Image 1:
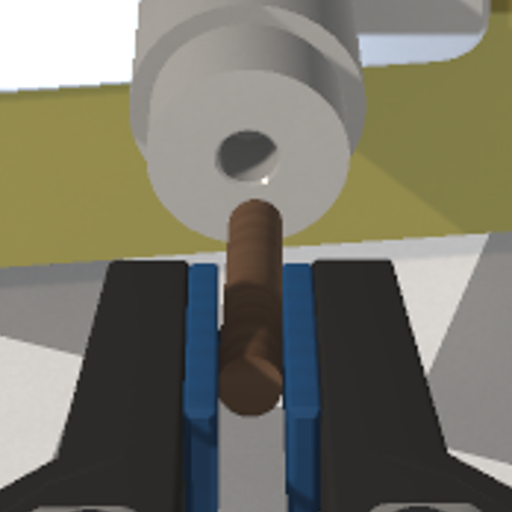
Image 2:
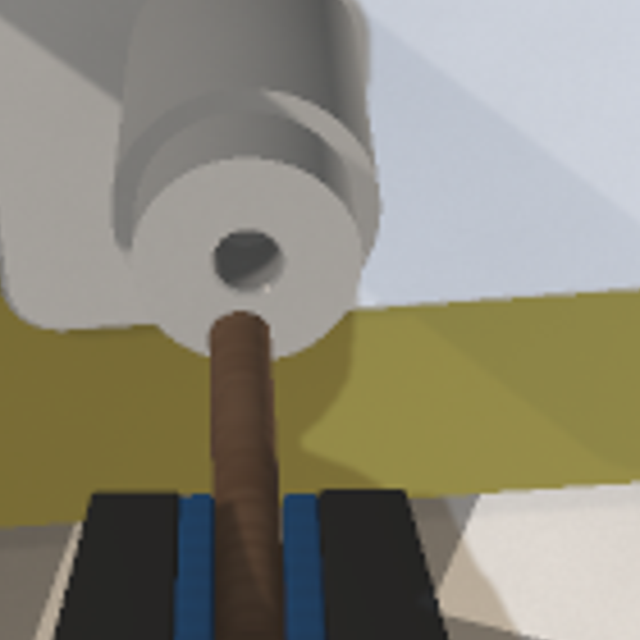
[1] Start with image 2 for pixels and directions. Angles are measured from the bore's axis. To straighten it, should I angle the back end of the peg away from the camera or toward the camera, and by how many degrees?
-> Toward the camera, 11.9 degrees
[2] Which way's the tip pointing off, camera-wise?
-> Toward the camera.
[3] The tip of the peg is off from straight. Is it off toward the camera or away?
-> toward
